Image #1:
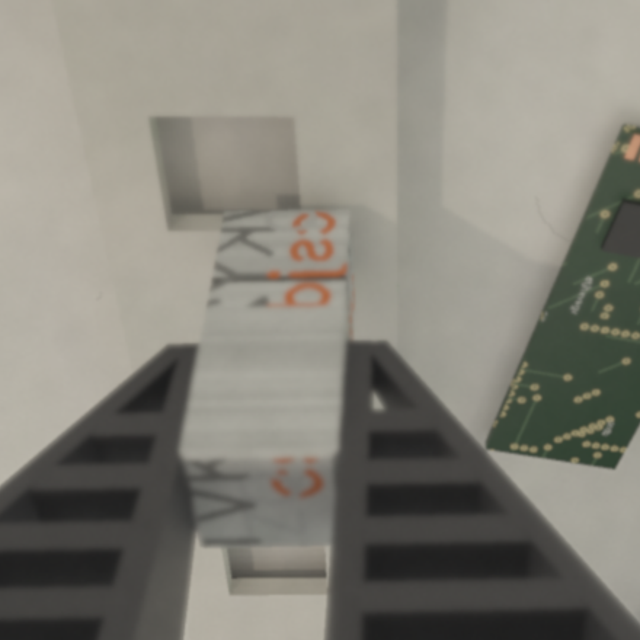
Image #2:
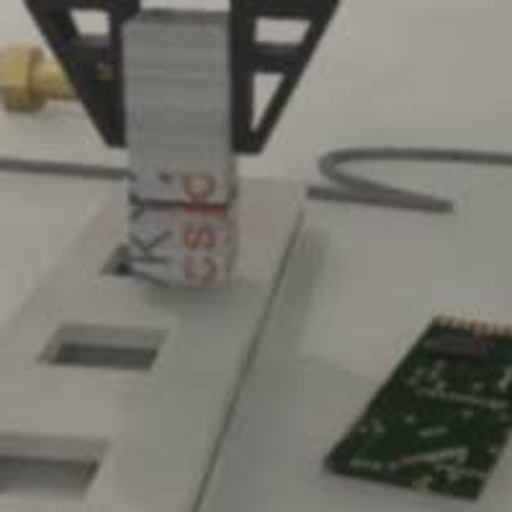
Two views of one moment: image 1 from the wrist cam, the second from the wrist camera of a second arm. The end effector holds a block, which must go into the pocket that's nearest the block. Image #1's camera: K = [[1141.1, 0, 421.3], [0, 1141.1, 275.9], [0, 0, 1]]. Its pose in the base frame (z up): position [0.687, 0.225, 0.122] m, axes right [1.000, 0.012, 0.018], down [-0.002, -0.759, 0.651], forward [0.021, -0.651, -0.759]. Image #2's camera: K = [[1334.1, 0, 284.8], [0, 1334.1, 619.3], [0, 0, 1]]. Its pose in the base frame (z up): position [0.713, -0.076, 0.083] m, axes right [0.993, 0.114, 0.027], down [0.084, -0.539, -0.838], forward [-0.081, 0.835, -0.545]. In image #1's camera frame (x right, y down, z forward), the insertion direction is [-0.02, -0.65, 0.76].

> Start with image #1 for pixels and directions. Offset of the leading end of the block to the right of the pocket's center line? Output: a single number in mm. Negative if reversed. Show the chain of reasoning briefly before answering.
Leading end at (292, 255), pocket at (228, 176)
Gap along the axis ≈ 2.1 mm
Pushed straight in, it lands at (293, 245)
Its miss has a component of 74.2 px to the right
Scale that way ≈ 8.22 px/mm
Offset = 74.2 / 8.22 = 9.0 mm
Answer: 9.0

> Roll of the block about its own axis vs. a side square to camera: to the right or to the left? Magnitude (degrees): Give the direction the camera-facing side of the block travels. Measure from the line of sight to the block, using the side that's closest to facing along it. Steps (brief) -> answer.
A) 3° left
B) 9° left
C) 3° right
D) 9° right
Across its leading end, its midline runs from (236, 256) to (348, 254)
Square to the camera, that would run from (236, 249) to (347, 261)
So it's rolled about 9° to the left
Answer: B

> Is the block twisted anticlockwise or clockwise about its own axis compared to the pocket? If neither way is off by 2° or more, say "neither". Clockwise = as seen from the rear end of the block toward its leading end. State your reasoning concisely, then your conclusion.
Across its leading end, its midline runs from (236, 256) to (348, 254)
Matched to the pocket, that would run from (236, 255) to (348, 255)
So it's rolled about 1° anticlockwise
Answer: neither

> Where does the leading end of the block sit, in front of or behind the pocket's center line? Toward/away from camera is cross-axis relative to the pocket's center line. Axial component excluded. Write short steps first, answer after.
Image #1: leading end at (292, 255), pocket at (228, 176)
Image #2: leading end at (186, 272), pocket at (156, 261)
Let g be the gap along the axis, d the offset away from image #1's camera, and s the offset to the right in image #1
s ≈ 9.0 mm
In image #1 it looks 8.2 mm out along the axis: 0.59 g + 0.8 d - 0.04 s = 8.2
In image #2 it looks -1.7 mm out along the axis: 0.95 g - 0.29 d - 0.12 s = -1.7
Solving: g = 2.1 mm, d = 9.1 mm
Answer: behind

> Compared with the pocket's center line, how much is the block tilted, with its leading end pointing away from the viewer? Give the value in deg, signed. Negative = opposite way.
0
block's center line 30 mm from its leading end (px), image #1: (272, 438)
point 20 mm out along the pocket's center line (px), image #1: (207, 285)
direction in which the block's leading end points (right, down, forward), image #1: [-0.02, -0.65, 0.76]
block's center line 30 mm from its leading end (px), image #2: (183, 78)
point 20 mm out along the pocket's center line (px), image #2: (153, 141)
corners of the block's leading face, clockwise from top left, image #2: (151, 256), (233, 261), (222, 289), (136, 283)
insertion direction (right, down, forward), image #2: [-0.03, 0.84, 0.54]
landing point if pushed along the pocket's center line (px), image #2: (186, 284)
